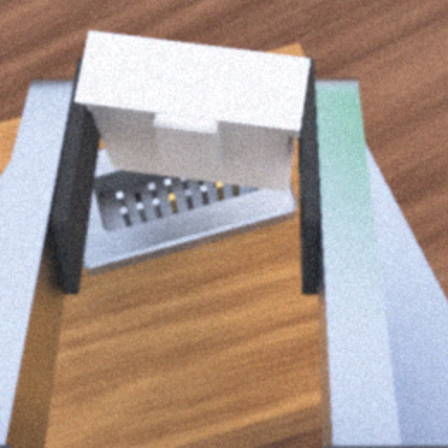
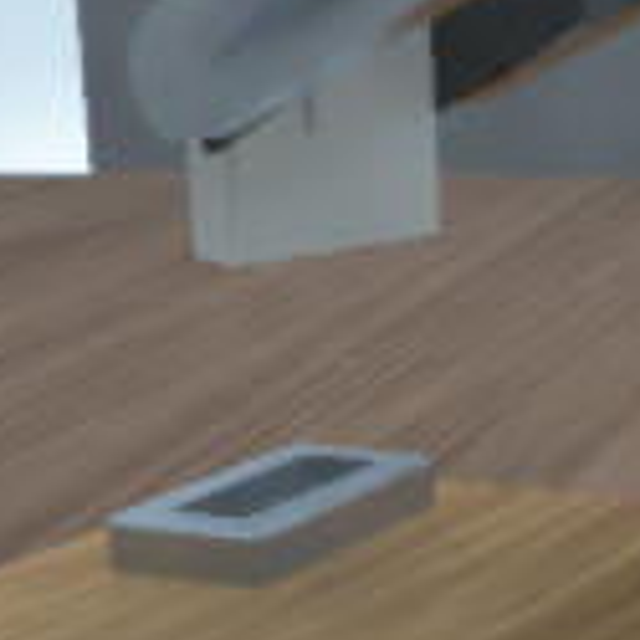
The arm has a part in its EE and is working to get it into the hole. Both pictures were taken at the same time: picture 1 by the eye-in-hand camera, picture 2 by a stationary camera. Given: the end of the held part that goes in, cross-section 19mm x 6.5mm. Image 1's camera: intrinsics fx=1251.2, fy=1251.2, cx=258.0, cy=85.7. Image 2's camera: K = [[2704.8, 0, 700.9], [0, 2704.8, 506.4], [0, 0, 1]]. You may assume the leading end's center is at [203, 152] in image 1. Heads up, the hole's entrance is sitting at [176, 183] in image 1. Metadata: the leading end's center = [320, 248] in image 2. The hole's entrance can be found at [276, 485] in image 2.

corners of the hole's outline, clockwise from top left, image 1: [90, 178], [247, 135], [263, 189], [104, 233]
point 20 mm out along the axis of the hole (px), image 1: [164, 128]
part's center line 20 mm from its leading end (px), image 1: [193, 82]
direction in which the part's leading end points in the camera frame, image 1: [0.01, 0.37, 0.93]
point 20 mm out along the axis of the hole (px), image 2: [260, 233]
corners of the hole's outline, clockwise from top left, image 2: [165, 511], [305, 454], [380, 460], [244, 519]
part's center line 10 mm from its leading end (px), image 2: [312, 119]
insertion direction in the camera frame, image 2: [0.02, 0.97, 0.25]
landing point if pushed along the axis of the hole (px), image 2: [333, 478]
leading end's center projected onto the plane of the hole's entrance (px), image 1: [210, 200]

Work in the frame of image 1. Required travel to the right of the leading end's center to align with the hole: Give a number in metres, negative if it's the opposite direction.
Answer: -0.004

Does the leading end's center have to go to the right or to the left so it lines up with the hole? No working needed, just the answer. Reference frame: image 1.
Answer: left

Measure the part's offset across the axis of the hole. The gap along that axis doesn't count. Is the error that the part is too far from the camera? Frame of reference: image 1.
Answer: No

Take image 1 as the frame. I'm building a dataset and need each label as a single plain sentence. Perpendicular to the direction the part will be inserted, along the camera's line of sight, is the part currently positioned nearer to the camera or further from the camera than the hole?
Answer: It is positioned nearer to the camera.

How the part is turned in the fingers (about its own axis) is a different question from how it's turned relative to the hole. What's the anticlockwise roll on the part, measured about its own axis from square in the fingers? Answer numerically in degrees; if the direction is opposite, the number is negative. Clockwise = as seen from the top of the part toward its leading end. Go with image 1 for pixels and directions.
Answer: -8

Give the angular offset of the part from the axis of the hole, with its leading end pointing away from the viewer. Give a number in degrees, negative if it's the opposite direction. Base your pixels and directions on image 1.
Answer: 0

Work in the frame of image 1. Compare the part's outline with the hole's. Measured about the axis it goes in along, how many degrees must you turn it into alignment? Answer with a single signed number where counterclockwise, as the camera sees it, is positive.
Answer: +24 degrees

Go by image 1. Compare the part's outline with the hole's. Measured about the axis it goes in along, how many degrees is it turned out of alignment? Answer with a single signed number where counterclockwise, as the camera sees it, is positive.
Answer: -24 degrees

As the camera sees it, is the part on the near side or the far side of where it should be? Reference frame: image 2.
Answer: the far side
